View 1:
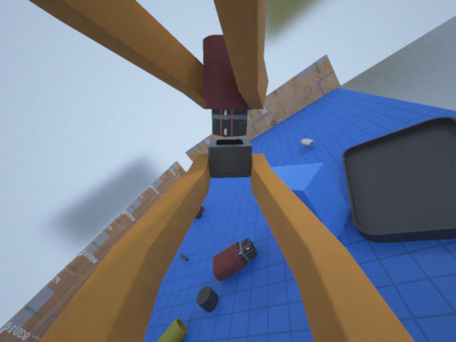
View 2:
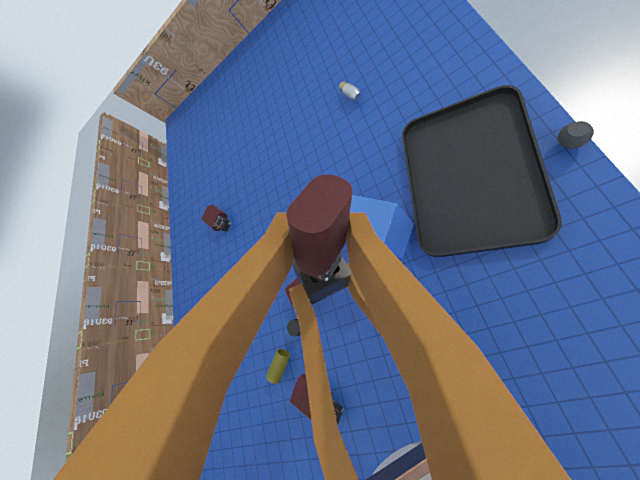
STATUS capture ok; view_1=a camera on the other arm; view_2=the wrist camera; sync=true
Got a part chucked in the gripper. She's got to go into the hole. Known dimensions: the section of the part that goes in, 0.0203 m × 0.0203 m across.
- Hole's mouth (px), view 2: x=320, y=264

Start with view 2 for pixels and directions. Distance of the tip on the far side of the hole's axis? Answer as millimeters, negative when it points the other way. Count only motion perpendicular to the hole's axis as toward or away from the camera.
-1.8
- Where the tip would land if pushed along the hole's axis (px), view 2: x=321, y=266
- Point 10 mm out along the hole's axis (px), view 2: x=320, y=257

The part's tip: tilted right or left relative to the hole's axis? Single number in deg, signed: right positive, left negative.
0
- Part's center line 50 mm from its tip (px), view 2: x=320, y=213
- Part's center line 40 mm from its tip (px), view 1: x=229, y=75
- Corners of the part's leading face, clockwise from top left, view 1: x=211, y=134, x=232, y=133, x=247, y=135, x=225, y=137

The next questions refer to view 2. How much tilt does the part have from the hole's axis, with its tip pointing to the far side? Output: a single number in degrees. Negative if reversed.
-4

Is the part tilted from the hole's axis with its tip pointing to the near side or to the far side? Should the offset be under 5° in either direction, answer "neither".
neither
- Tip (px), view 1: x=229, y=134

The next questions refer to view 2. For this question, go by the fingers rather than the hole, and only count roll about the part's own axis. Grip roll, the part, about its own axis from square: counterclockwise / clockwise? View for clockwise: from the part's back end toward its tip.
Clockwise
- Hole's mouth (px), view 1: x=229, y=141
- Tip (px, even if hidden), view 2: x=321, y=263
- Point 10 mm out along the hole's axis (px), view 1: x=229, y=128
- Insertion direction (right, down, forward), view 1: [0.02, 0.93, 0.35]

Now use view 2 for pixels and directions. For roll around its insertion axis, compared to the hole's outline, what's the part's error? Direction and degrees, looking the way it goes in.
Counterclockwise 32°

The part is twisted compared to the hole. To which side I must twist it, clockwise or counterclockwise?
Clockwise
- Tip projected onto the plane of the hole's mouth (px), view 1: x=229, y=142
